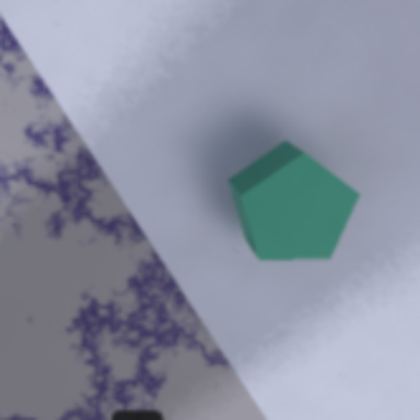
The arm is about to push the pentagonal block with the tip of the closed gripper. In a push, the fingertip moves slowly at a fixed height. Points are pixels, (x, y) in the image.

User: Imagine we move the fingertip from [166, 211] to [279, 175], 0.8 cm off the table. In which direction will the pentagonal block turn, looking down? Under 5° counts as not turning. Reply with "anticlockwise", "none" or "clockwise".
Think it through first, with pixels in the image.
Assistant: In the image, it goes mostly right.
The center of mass is at [289, 204].
The push's line passes above the center of mass.
Pushing right, above the center of mass, turns it clockwise.
Answer: clockwise
